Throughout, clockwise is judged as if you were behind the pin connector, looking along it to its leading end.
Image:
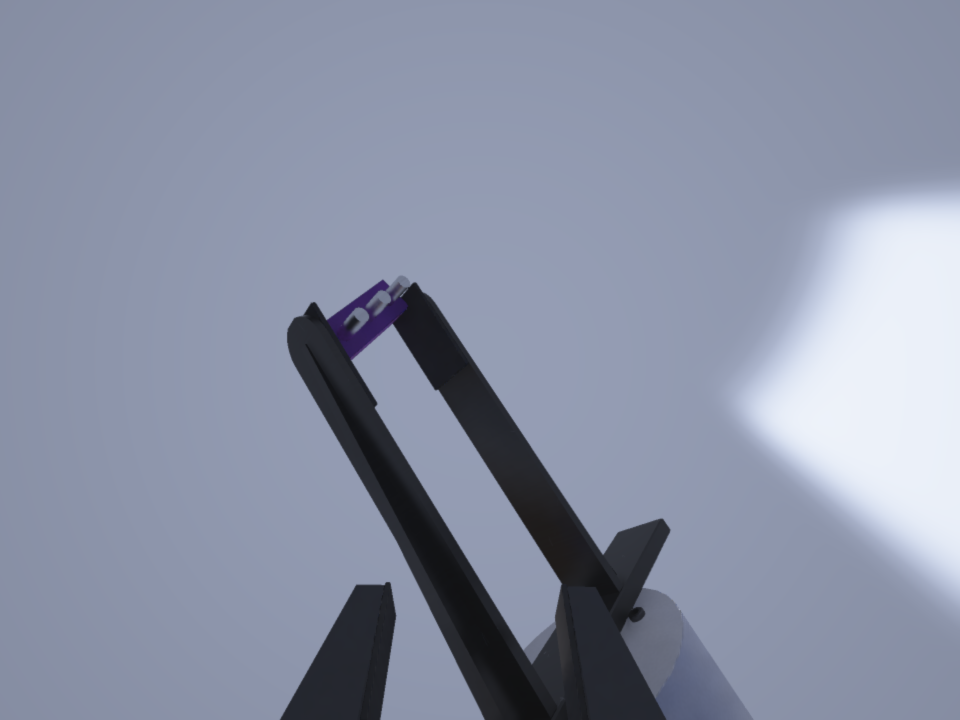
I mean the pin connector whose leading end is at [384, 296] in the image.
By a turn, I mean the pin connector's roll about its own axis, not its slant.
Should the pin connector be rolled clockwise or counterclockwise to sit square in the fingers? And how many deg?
19° counterclockwise
